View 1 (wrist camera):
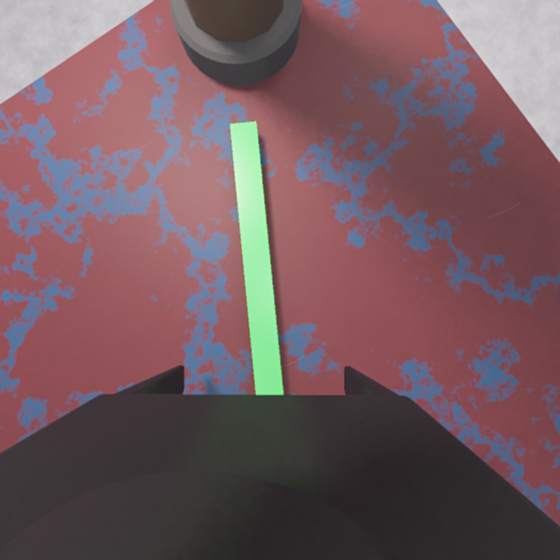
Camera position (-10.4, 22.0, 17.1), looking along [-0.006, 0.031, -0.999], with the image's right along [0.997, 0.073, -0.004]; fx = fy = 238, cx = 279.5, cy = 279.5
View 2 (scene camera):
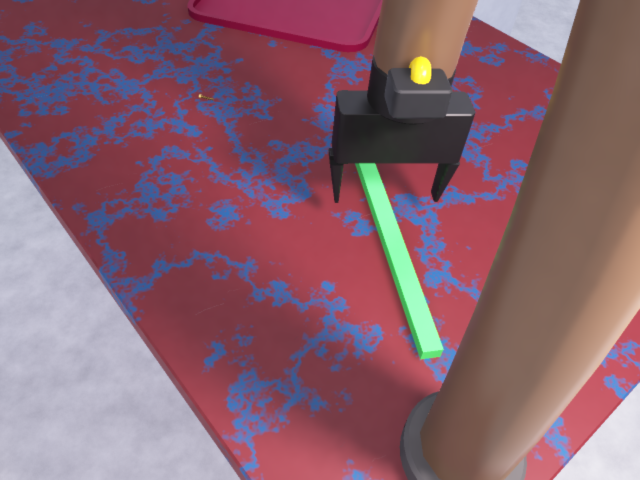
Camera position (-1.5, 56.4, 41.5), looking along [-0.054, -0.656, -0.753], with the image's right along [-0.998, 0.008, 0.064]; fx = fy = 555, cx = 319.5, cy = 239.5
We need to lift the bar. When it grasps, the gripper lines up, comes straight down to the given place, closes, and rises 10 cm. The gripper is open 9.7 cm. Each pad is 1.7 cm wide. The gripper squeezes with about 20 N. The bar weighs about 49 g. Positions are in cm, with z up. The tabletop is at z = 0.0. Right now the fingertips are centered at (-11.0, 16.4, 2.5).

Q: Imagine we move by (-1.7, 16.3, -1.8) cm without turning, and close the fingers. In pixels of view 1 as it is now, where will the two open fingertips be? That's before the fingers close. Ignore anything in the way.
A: (190, 133) and (327, 133)

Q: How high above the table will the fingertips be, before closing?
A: 0.7 cm

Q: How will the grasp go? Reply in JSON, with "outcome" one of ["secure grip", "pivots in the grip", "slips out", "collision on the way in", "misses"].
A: {"outcome": "secure grip"}
